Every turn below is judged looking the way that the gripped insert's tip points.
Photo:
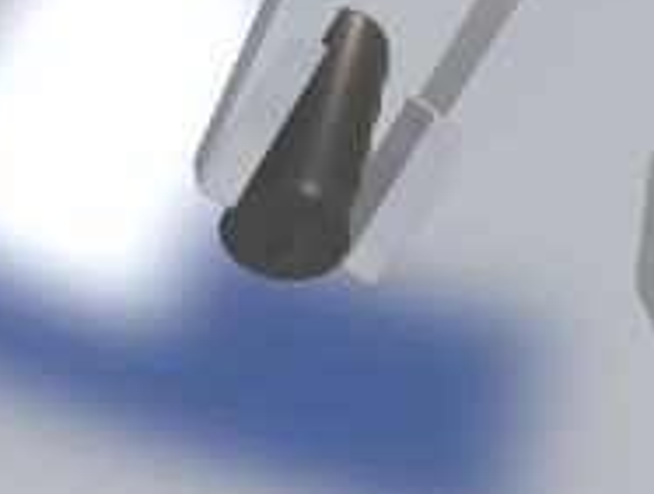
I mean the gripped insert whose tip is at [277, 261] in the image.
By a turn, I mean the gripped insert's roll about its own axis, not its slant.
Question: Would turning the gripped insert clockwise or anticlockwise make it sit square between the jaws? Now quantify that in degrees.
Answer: clockwise, 11°
